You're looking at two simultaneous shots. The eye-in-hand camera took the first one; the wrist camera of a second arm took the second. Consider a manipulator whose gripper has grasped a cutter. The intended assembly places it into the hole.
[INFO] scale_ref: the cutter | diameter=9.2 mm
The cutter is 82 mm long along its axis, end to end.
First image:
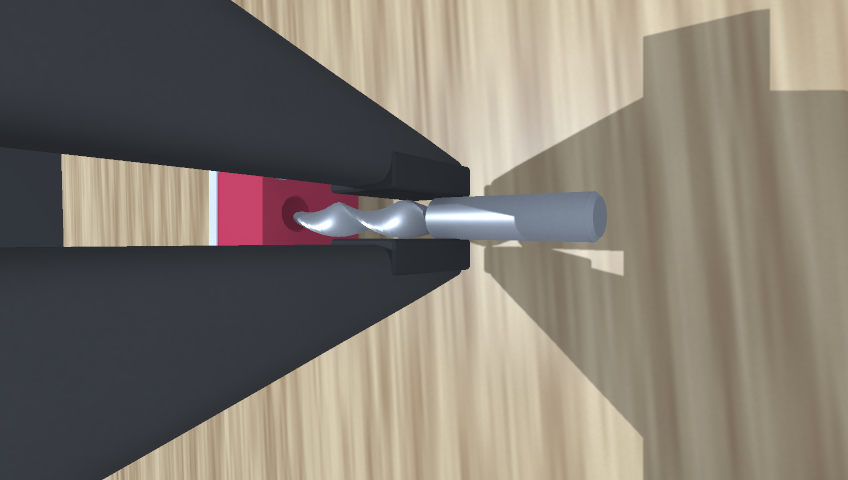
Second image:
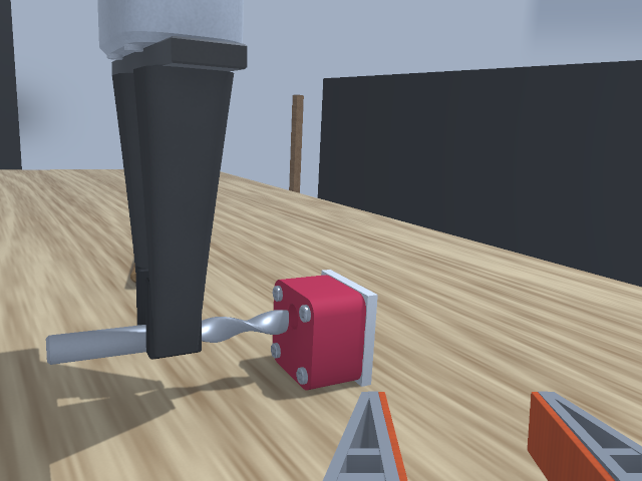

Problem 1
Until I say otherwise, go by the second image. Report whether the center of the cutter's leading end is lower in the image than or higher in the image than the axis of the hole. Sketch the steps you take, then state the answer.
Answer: Leading end at (286, 321), hole at (292, 316)
Gap along the axis ≈ 1.6 mm
Pushed straight in, it lands at (290, 320)
Its miss has a component of 3.3 px toward the bottom of the picture
Scale that way ≈ 2.65 px/mm
Offset = 3.3 / 2.65 = 1.2 mm
Answer: lower
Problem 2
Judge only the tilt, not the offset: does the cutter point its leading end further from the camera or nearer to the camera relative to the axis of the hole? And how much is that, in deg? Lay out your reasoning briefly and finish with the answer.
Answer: If it were straight, the cutter would be seen about 66° from end-on
It's seen about 67° from end-on
Its tail end leans 67 - 66 = 1° further from the camera, so its leading end points nearer to the camera
Answer: nearer, 1°
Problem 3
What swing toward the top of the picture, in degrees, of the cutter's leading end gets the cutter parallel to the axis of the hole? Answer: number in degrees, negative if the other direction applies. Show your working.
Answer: Leading end at (286, 321)
50 mm back along its center line: (151, 337)
If it were straight, that would be at (151, 339)
The difference has a component of 2.4 px toward the top of the picture
At about 2.98 px/mm, that's 2.4 / 2.98 = 0.8 mm
Its tail end leans asin(0.8 / 50) = 1° that way, so its leading end points toward the bottom of the picture
Answer: 1
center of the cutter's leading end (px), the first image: (306, 219)
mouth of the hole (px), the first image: (296, 213)
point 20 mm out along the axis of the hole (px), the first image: (346, 211)
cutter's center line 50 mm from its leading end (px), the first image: (452, 218)
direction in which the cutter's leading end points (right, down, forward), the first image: [-0.79, -0.02, 0.62]
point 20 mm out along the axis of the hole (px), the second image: (242, 323)
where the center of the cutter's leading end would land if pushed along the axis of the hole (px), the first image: (302, 219)
